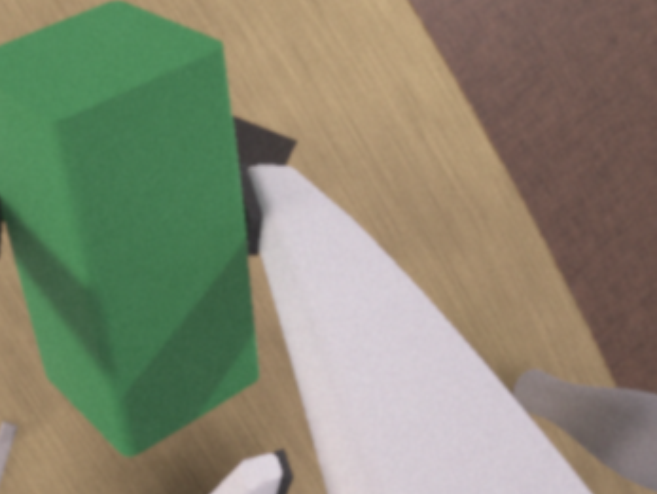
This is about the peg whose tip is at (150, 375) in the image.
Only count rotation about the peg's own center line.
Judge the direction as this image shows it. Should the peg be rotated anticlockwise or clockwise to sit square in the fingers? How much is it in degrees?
Clockwise, 31°
